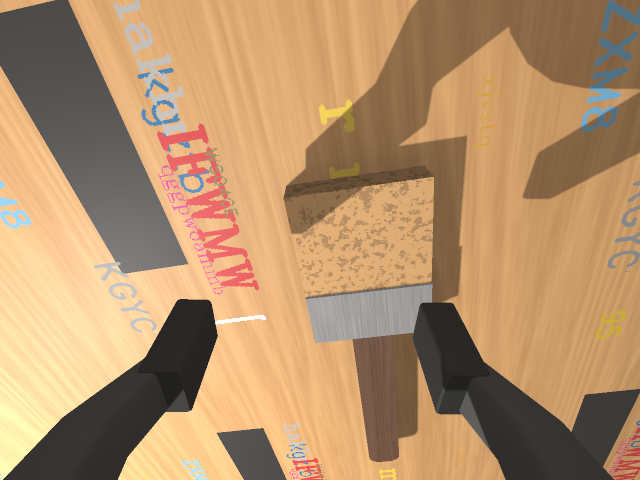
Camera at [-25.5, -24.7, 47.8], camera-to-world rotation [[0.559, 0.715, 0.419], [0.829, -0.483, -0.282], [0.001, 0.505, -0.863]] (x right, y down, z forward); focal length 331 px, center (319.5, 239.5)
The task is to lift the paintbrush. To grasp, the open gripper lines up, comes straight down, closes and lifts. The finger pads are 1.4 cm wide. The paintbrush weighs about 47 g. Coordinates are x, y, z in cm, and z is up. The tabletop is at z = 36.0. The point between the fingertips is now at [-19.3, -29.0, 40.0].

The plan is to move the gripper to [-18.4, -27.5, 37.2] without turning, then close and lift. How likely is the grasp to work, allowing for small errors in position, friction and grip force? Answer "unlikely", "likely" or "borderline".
borderline

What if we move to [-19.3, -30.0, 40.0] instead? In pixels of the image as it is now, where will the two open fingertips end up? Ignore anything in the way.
[191, 332] and [386, 334]

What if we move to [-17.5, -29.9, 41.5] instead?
[222, 401] and [427, 403]

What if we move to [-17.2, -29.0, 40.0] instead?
[258, 357] and [442, 359]

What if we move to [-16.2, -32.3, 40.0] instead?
[208, 404] and [374, 405]
